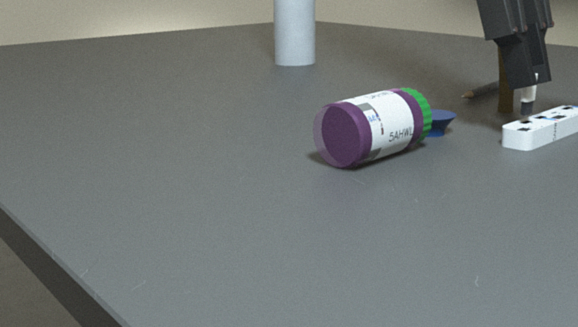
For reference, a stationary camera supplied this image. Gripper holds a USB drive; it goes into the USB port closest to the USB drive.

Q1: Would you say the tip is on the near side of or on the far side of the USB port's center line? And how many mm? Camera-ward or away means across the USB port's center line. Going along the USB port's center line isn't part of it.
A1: Hard to tell from this view: somewhere between 6.0 mm to the near side and 11.0 mm to the far side. A closer look or another angle would help.
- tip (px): x=526, y=114
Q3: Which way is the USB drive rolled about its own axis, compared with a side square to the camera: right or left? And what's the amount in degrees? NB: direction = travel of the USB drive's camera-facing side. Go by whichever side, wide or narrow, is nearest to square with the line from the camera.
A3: Can't tell exactly from this view: probably between 36° left and 4° left. I'd look again from closer, or from another side.
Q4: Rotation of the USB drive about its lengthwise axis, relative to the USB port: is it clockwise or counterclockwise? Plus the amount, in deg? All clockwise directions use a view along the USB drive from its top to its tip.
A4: Unclear from this view: probably between 28° clockwise and 4° counterclockwise. I'd look again from closer, or from another side.
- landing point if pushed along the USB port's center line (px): x=525, y=122
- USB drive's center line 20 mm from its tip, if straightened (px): x=527, y=91
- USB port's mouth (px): x=526, y=122
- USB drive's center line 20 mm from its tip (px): x=528, y=91
